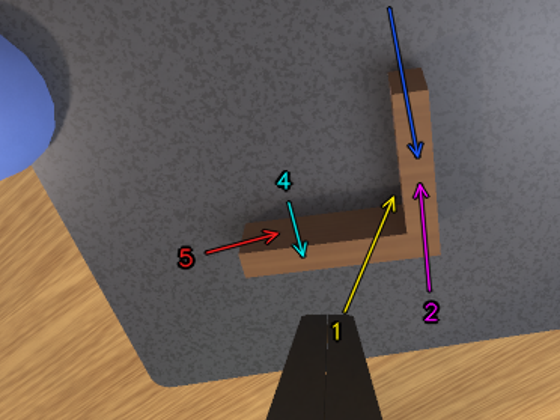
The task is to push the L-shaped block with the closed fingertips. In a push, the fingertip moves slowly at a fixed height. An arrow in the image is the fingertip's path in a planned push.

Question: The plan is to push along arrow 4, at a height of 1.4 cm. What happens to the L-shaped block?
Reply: It slides, and turns counterclockwise by about 15° (seen from above).
